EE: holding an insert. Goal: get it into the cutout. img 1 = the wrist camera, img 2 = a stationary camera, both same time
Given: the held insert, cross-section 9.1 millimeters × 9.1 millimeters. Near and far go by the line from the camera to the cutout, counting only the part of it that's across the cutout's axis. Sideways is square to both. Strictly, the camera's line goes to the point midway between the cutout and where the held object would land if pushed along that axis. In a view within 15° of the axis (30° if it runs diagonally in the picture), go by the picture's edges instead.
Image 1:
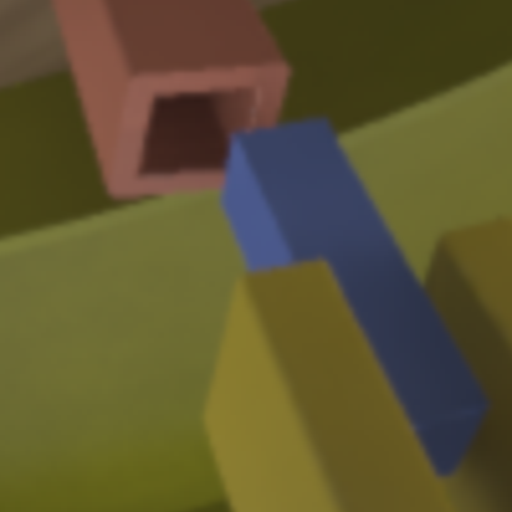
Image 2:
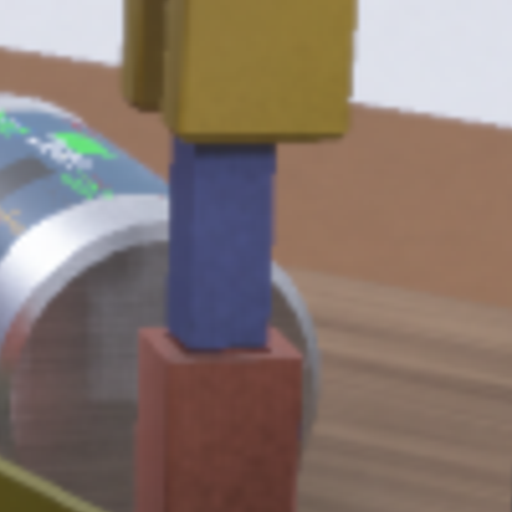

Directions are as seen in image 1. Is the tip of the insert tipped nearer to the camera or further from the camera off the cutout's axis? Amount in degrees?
1° nearer
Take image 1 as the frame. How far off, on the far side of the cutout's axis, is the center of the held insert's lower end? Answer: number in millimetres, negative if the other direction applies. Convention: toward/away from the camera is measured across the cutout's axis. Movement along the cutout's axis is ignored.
5
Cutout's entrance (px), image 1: (198, 133)
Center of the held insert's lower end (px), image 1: (271, 158)
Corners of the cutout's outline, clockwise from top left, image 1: (153, 95), (259, 87), (240, 167), (137, 177)
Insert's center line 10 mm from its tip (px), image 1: (303, 223)
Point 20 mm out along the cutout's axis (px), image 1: (256, 270)
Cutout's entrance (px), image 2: (220, 342)
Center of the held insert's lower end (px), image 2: (217, 339)
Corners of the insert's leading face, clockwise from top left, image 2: (166, 331), (243, 326), (268, 347), (189, 352)
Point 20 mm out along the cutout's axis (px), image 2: (227, 165)
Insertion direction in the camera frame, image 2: [-0.01, 0.90, 0.43]
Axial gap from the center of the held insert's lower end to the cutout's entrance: 2 mm
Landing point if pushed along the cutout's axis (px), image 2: (216, 359)
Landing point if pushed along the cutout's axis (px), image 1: (264, 144)
